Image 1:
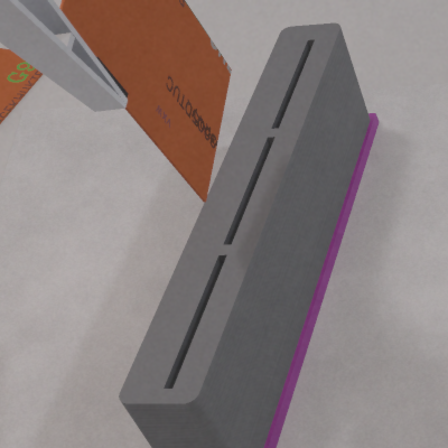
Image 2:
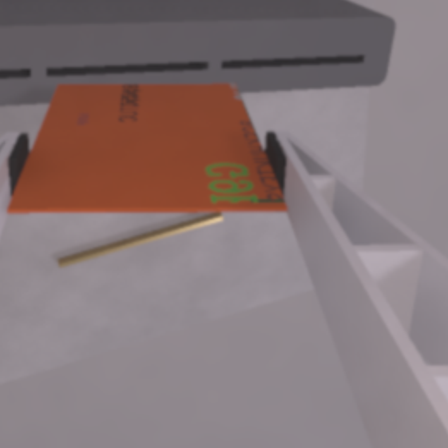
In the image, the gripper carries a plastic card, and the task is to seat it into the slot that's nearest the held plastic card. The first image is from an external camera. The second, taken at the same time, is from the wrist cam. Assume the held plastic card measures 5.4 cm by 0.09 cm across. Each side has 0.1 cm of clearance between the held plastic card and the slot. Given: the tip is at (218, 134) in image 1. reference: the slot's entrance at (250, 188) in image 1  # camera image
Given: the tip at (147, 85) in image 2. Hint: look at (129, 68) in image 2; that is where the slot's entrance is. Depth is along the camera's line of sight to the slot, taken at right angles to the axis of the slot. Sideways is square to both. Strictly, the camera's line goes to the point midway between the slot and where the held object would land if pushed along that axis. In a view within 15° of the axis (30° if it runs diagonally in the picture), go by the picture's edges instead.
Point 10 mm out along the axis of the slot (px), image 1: (240, 166)
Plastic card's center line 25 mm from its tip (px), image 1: (183, 87)
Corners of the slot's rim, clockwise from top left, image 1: (267, 137), (275, 136), (231, 244), (223, 244)
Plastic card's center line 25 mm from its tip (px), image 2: (147, 111)
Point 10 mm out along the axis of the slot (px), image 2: (137, 77)
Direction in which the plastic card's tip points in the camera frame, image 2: [-0.01, -0.40, 0.92]
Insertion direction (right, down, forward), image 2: [-0.27, -0.42, 0.87]
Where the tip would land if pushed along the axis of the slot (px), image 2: (127, 62)
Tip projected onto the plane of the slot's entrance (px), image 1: (243, 190)
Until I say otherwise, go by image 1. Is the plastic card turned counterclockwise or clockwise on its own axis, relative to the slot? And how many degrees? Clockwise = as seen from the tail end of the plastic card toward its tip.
2 degrees counterclockwise
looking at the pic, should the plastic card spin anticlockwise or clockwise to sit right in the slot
clockwise
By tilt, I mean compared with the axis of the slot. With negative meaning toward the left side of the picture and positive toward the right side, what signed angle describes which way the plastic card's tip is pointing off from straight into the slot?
+9°
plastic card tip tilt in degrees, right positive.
9
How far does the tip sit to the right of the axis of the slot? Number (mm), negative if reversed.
-3
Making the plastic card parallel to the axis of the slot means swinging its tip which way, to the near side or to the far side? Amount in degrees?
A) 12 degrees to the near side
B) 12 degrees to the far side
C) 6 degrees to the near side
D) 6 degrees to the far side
A
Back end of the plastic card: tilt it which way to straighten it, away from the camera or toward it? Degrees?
Away from the camera, 12°
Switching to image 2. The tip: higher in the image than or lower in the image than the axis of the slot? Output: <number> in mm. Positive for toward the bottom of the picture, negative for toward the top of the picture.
-2
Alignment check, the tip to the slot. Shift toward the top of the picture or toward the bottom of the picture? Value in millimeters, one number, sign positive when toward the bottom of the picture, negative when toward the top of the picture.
2
